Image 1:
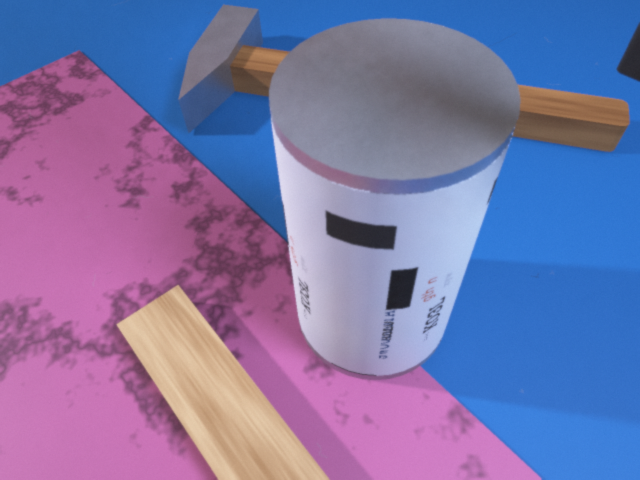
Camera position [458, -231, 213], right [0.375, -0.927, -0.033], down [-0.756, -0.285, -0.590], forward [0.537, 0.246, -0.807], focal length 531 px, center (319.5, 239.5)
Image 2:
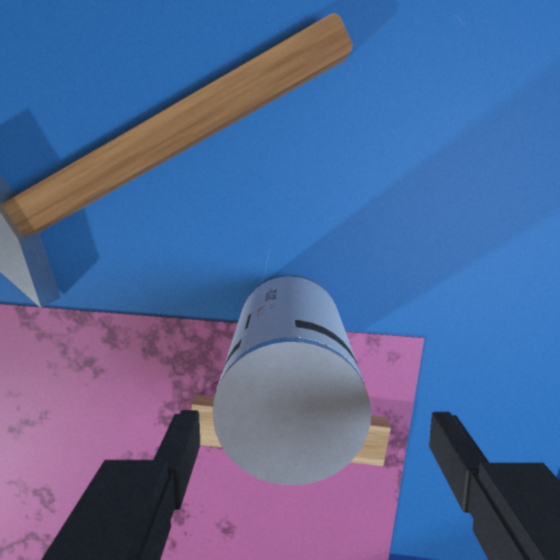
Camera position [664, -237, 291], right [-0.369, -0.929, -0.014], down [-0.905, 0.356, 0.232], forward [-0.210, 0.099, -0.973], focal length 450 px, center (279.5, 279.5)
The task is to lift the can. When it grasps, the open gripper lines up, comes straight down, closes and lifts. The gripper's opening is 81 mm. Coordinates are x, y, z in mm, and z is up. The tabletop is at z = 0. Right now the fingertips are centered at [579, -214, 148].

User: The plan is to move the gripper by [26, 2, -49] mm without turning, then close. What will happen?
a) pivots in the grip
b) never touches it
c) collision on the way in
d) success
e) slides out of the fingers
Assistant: e
